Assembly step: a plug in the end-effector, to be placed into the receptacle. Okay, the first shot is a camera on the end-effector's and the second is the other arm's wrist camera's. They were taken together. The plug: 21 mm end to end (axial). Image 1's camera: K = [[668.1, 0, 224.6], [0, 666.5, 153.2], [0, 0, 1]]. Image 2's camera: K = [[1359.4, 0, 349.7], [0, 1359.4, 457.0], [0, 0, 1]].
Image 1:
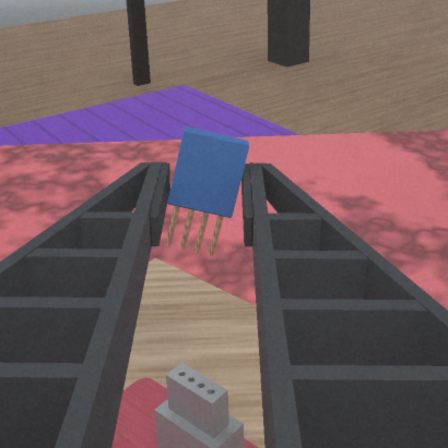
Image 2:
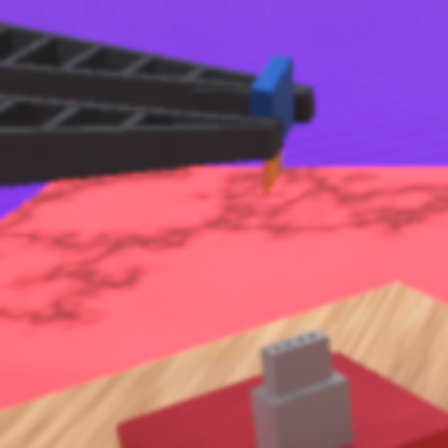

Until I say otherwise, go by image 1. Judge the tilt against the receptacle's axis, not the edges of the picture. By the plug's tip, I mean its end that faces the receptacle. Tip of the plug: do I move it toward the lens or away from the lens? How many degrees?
Away from the lens, 10°
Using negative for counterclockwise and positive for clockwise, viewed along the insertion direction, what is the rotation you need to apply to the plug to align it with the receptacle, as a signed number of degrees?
+41°
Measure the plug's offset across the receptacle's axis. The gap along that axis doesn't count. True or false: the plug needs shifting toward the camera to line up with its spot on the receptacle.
False
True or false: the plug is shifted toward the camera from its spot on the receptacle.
True
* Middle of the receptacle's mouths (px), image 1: [196, 382]
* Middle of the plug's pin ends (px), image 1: [189, 250]
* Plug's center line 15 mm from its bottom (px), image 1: [209, 168]
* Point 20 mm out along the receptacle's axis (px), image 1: [191, 295]
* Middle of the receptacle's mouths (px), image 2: [294, 341]
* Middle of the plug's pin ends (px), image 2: [273, 181]
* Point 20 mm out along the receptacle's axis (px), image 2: [283, 236]
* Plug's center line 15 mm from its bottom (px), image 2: [272, 104]
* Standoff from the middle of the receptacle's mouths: 30.0 mm
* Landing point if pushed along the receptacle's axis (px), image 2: [290, 341]
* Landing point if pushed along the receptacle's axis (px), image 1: [197, 384]
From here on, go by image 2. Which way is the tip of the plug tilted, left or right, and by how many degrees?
Left, 5 degrees
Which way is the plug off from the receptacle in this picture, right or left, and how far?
Left, 0.7 mm
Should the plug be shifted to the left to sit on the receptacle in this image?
No
